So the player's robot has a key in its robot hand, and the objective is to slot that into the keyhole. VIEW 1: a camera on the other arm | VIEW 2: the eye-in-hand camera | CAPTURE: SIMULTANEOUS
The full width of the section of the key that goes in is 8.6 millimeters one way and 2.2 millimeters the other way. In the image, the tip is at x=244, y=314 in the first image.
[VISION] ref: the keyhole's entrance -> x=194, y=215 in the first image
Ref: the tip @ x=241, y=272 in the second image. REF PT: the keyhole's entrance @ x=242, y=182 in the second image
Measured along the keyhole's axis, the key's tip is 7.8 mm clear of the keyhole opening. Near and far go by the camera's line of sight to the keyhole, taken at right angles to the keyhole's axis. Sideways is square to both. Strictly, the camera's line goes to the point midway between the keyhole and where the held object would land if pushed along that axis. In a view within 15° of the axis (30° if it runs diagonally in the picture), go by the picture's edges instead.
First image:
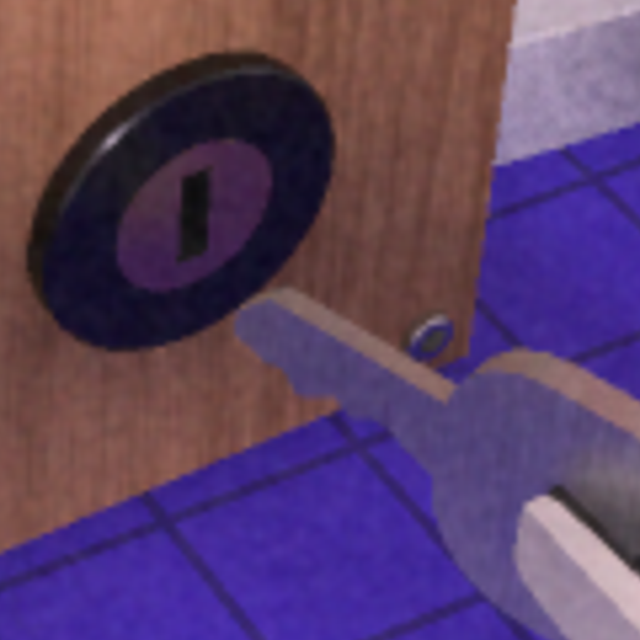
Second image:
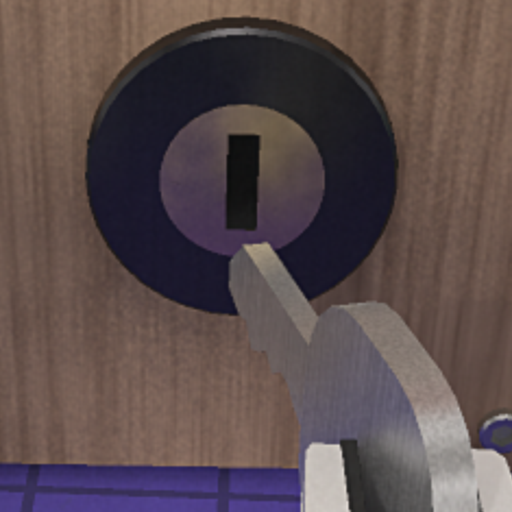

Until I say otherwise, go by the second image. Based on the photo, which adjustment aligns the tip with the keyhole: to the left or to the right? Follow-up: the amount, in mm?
0.3 mm right
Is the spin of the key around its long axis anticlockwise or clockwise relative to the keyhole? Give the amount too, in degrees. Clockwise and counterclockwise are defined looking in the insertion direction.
1.3 degrees clockwise
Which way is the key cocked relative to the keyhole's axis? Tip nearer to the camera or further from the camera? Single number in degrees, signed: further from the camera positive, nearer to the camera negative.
-1.1
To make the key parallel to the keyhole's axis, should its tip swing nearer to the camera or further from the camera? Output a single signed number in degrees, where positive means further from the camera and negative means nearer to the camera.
1.1
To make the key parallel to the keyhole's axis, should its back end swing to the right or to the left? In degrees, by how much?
17.2 degrees left
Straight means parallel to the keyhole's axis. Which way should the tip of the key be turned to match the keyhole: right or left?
Right
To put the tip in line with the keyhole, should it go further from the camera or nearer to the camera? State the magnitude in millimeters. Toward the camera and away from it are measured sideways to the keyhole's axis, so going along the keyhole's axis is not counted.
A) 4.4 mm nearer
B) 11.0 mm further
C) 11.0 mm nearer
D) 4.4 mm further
A
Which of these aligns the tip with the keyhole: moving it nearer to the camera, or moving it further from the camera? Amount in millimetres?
4.4 mm nearer
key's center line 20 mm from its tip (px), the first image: x=450, y=438
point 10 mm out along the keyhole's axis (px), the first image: x=264, y=289
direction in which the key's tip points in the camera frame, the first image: [-0.72, -0.44, 0.53]
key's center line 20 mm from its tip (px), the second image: x=322, y=398
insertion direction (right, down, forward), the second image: [-0.03, -0.65, 0.76]
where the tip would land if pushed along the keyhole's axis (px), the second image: x=240, y=228
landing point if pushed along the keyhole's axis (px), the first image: x=190, y=257
